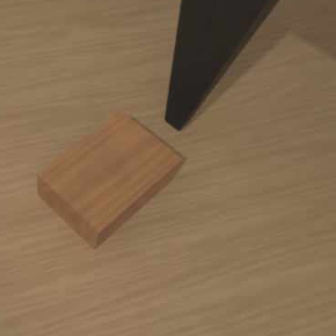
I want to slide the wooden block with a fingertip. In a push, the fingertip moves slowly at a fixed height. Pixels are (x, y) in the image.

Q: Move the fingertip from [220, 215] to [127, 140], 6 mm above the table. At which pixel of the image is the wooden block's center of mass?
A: [107, 177]

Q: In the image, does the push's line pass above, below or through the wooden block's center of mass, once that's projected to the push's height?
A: Above it

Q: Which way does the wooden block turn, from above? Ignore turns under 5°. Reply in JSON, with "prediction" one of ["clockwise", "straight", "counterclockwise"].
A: {"prediction": "counterclockwise"}
